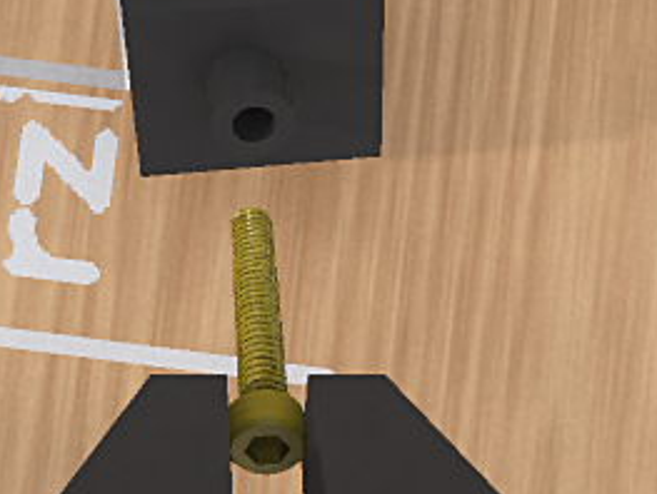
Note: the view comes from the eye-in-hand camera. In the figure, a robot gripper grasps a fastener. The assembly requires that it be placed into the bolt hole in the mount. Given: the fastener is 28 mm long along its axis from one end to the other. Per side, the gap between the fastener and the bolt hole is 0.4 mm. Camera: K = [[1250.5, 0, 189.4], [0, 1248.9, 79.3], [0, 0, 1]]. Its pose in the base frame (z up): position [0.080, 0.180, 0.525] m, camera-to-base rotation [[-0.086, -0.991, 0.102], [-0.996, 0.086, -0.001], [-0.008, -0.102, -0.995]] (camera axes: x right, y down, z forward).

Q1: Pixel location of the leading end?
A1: (251, 222)
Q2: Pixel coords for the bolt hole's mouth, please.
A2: (254, 124)
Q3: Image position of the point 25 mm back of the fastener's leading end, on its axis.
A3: (265, 423)
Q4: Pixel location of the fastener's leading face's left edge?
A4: (231, 224)
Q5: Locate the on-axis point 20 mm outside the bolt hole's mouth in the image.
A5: (273, 249)
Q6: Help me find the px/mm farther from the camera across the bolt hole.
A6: 7.3
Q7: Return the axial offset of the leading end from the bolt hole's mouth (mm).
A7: 19.6 mm
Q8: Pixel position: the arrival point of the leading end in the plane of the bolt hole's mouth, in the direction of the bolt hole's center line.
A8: (235, 101)
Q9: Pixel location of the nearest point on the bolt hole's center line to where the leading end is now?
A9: (272, 246)
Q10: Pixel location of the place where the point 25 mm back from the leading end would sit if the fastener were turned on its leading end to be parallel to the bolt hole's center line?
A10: (280, 434)
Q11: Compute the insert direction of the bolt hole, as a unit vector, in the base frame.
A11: [0.65, 0.00, -0.76]
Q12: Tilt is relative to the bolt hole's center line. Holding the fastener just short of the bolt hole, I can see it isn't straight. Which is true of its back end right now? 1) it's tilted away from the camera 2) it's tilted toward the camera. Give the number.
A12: 2
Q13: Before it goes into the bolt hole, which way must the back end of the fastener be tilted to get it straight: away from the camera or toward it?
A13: The back end must be tilted 3° away from the camera.
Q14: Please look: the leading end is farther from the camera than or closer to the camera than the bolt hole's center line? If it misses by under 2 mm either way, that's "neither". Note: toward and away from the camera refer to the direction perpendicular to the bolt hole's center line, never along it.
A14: closer
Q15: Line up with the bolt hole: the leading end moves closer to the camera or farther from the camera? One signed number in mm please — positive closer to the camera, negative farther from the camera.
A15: -3.5
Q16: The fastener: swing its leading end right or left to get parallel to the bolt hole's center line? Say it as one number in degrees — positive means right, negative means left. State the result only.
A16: -2
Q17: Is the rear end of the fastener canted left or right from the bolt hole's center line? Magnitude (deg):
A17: left, 2°
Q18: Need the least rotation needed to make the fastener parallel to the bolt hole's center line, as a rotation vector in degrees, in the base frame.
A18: [2, -3, 2]
